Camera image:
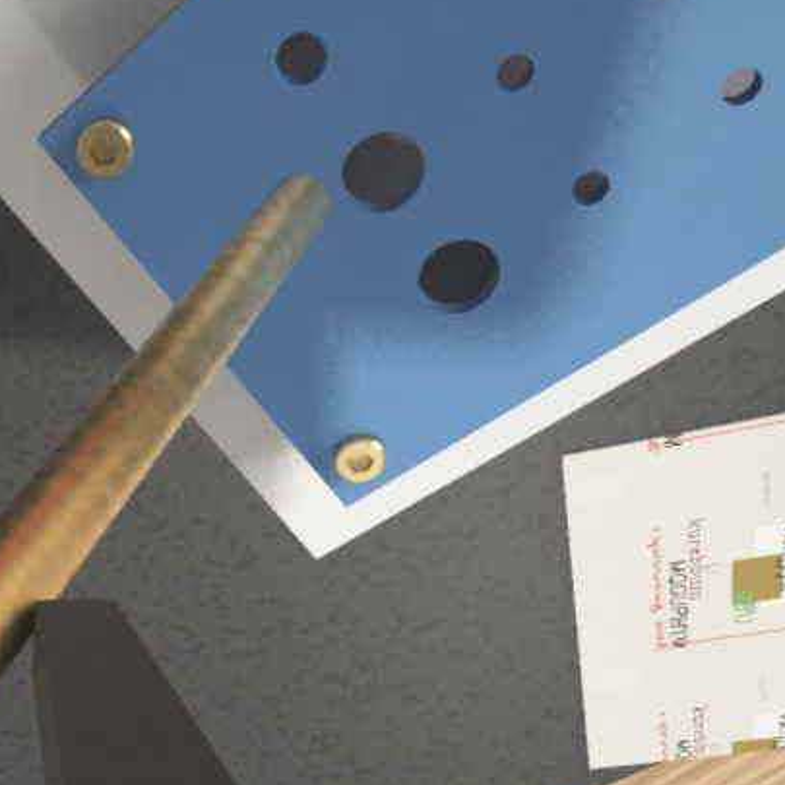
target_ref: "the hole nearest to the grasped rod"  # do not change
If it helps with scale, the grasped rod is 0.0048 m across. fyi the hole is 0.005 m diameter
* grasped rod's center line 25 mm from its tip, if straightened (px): (297, 345)

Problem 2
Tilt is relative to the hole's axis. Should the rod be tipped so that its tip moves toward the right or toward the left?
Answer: Its tip should move toward the left.

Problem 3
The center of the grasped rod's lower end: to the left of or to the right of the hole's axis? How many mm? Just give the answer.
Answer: 0 mm
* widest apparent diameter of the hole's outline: 55 px
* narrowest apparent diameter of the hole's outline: 48 px
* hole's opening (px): (300, 60)
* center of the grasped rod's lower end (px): (298, 205)
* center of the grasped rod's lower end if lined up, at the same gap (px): (298, 205)

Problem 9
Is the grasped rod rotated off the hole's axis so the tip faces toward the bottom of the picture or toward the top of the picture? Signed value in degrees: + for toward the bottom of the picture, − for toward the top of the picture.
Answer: -1
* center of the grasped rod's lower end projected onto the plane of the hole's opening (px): (300, 60)
